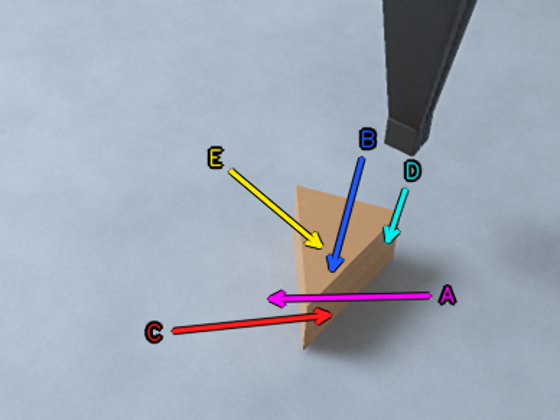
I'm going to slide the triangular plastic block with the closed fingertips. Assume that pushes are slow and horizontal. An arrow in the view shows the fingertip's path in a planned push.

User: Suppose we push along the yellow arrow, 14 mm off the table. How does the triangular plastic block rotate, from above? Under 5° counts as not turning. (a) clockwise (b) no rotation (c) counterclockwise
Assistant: a
